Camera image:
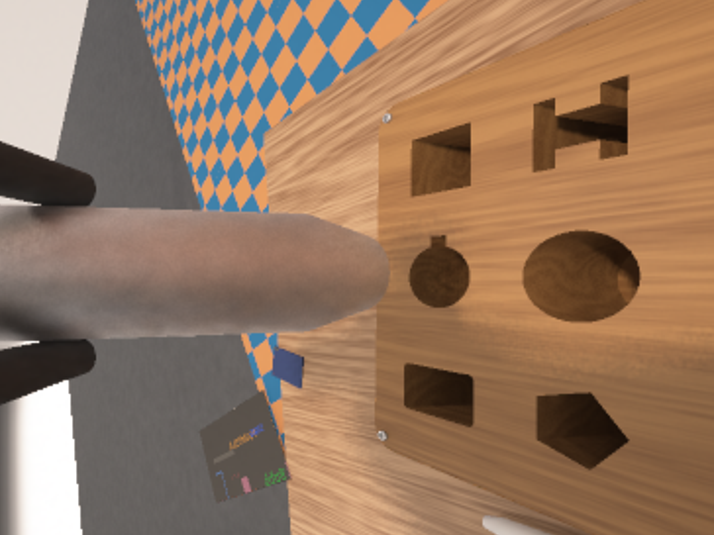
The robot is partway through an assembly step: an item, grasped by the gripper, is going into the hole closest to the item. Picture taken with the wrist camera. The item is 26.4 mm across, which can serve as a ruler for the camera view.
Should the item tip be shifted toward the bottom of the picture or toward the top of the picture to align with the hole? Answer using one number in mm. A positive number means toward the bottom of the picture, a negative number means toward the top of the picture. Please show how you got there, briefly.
Leading end at (356, 272), hole at (575, 276)
Gap along the axis ≈ 82.5 mm
Pushed straight in, it lands at (608, 281)
Its miss has a component of 3.4 px toward the bottom of the picture
Scale that way ≈ 3.55 px/mm
Offset = 3.4 / 3.55 = 1.0 mm
=> -1.0

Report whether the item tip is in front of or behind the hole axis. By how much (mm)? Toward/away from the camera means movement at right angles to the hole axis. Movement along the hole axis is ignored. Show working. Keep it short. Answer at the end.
Leading end at (356, 272), hole at (575, 276)
Gap along the axis ≈ 82.5 mm
Pushed straight in, it lands at (608, 281)
Its miss has a component of 33.2 px toward the viewer
Scale that way ≈ 4.63 px/mm
Offset = 33.2 / 4.63 = 7.2 mm
=> 7.2 mm in front

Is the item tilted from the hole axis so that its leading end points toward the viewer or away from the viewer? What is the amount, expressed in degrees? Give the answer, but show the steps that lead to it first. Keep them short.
Leading end at (356, 272)
50 mm back along its center line: (153, 272)
If it were straight, that would be at (155, 265)
The difference has a component of 0.9 px away from the viewer
At about 1.82 px/mm, that's 0.9 / 1.82 = 0.5 mm
Its back end leans asin(0.5 / 50) = 1° that way, so its leading end points toward the viewer
=> 1 deg toward
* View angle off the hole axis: 30 deg
